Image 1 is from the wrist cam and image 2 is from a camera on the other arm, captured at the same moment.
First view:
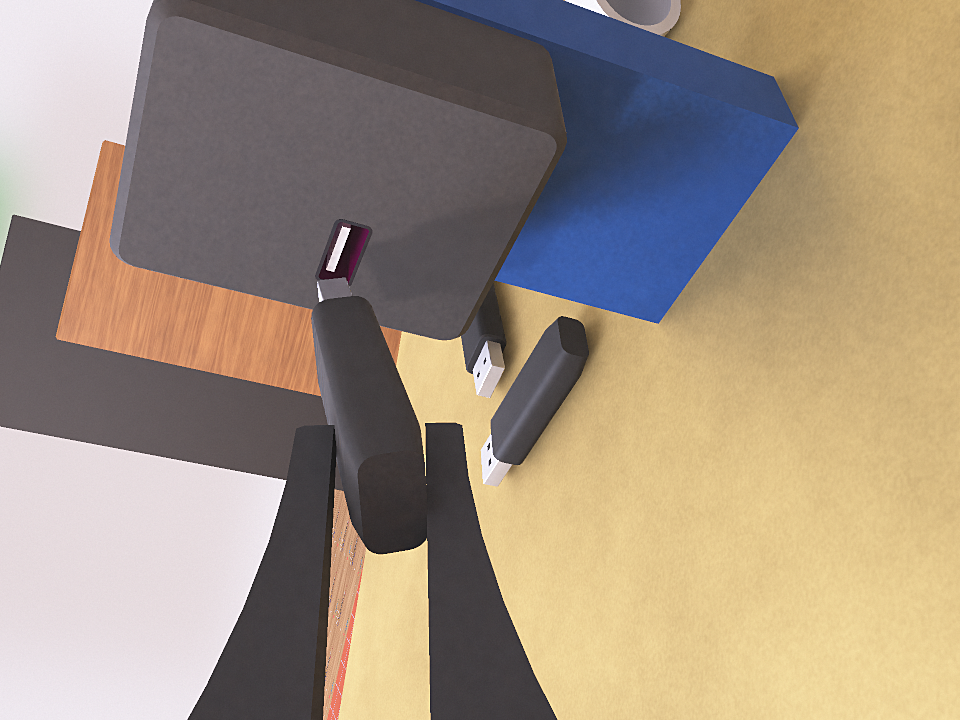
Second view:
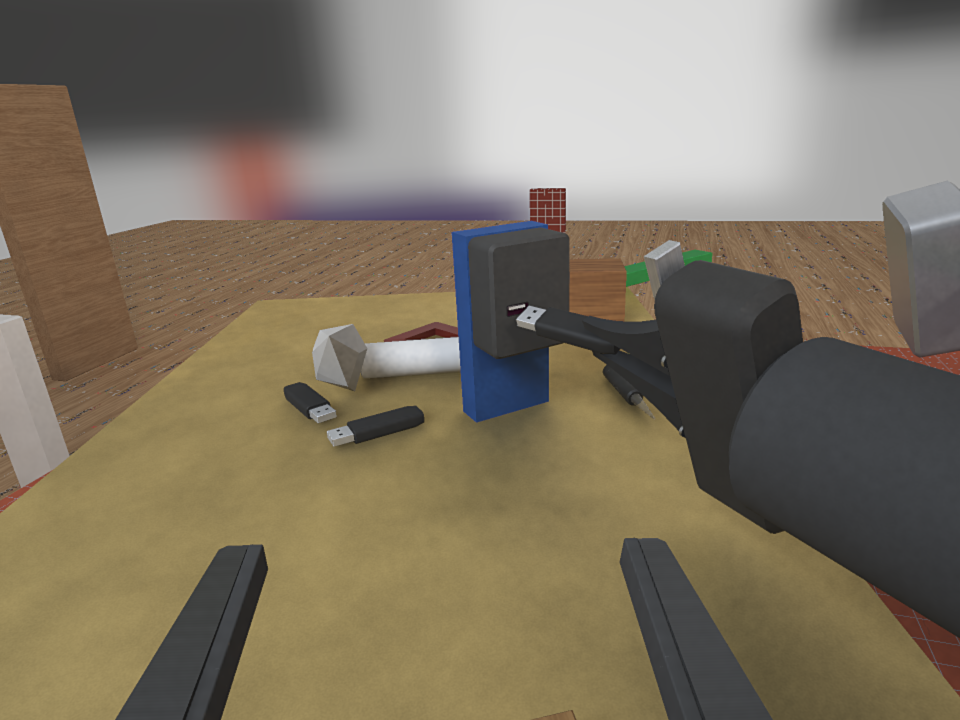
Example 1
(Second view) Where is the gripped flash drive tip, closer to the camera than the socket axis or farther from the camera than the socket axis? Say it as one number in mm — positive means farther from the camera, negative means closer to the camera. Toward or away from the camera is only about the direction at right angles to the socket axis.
-2.8
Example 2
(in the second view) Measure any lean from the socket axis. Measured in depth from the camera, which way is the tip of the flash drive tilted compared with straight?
Toward the camera
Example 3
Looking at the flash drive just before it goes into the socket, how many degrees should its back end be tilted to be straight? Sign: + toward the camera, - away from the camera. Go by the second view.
+21.5°
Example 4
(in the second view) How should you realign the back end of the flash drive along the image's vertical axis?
Tilt it down
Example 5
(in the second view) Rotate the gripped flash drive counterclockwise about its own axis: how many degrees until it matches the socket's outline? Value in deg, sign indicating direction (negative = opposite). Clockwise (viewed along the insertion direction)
-20.1
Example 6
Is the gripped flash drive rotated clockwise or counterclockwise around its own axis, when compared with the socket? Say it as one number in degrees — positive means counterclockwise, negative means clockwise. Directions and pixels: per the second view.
20.1
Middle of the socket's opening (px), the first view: x=343, y=254
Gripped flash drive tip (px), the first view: x=335, y=314
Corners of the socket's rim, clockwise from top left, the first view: x=338, y=221, x=369, y=229, x=347, y=285, x=317, y=278
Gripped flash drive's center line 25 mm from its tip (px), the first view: x=357, y=385
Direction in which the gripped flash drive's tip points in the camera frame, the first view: [-0.24, -0.42, 0.87]
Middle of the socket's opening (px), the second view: x=517, y=309
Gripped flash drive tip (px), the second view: x=523, y=315
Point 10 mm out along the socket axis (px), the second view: x=528, y=314
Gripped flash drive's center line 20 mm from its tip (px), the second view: x=557, y=324
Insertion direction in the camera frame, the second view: [-0.47, -0.31, 0.83]
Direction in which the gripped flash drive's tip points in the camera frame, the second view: [-0.78, -0.26, 0.58]
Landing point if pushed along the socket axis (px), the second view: x=512, y=310
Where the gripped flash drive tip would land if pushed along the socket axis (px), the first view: x=338, y=269
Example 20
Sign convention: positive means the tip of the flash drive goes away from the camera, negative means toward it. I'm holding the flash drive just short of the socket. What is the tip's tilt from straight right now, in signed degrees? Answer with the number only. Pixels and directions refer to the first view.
21.6
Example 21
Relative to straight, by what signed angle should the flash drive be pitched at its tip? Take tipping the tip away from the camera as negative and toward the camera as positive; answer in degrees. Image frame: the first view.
+21.6°
